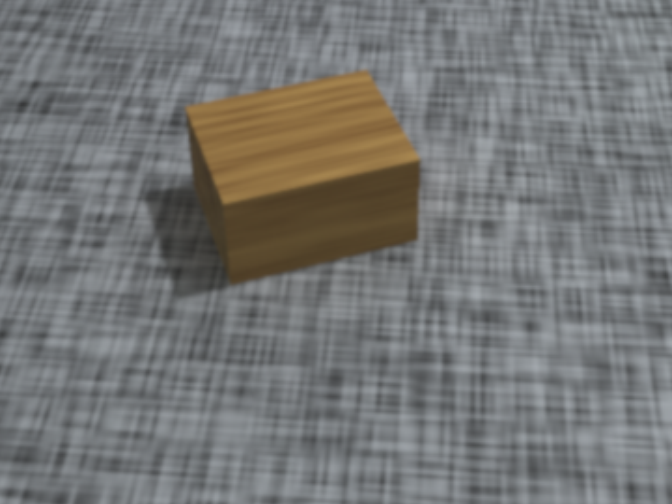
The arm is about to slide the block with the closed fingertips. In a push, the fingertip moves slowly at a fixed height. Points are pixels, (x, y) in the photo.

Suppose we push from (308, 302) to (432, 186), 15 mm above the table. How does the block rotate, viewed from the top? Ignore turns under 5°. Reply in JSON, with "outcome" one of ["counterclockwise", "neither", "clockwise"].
{"outcome": "counterclockwise"}
